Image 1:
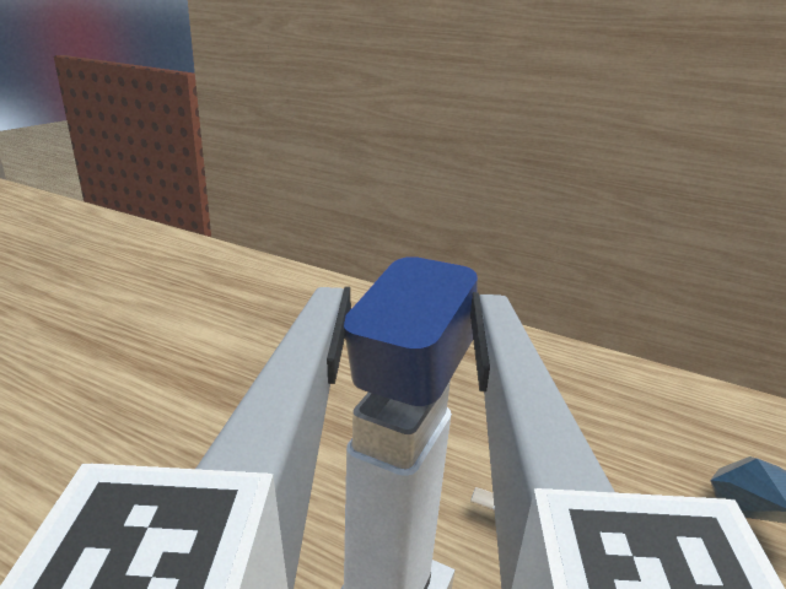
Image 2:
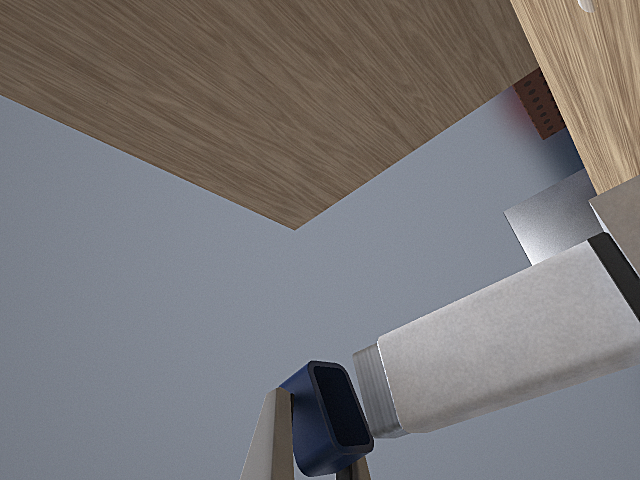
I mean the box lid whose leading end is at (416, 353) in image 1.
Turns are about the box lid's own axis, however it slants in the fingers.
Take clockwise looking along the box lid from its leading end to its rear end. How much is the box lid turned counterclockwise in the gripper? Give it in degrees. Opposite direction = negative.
23.3
